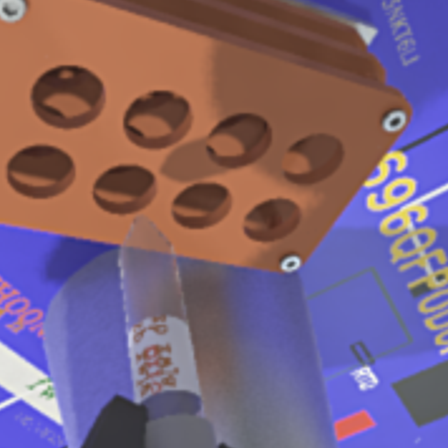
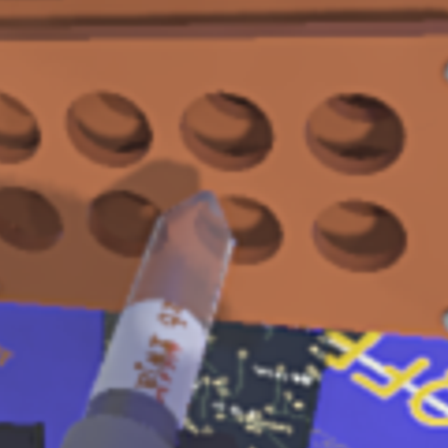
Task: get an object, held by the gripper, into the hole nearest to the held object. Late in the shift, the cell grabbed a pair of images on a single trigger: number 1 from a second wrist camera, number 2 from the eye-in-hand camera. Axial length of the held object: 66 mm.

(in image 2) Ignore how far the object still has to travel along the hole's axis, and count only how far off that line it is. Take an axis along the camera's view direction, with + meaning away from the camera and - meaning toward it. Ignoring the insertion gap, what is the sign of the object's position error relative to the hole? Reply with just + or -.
+
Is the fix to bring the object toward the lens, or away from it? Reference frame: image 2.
Toward the lens, 3 mm.
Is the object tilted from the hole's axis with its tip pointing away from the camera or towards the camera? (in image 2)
Away
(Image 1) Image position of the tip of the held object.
[141, 219]
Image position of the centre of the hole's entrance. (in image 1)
[125, 190]
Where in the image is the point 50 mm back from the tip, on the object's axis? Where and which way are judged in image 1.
[170, 414]
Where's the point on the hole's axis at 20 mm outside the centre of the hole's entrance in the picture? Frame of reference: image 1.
[137, 248]
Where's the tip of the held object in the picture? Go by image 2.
[206, 197]
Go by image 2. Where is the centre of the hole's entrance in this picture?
[226, 132]
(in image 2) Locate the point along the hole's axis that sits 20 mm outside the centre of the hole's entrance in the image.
[199, 205]
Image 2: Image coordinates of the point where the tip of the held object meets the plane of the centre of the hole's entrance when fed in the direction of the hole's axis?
[224, 149]
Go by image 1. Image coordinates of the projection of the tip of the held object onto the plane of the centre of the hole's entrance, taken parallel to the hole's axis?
[132, 180]
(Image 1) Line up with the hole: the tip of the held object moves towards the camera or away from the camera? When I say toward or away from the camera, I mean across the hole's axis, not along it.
Away
